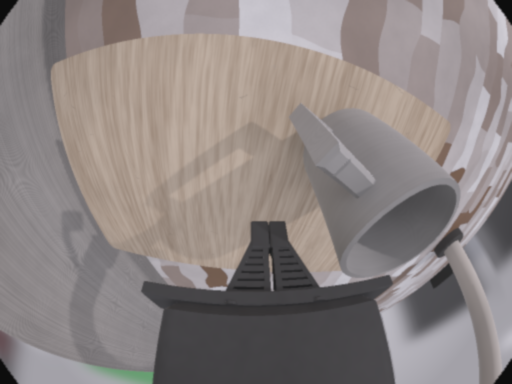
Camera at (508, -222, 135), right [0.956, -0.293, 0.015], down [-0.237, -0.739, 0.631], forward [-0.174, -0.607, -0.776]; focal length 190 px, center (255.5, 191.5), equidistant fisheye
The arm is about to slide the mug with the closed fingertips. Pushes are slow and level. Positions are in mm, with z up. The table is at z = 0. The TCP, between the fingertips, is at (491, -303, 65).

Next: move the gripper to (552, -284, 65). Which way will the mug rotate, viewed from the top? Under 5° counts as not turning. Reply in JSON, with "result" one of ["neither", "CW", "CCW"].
{"result": "CW"}
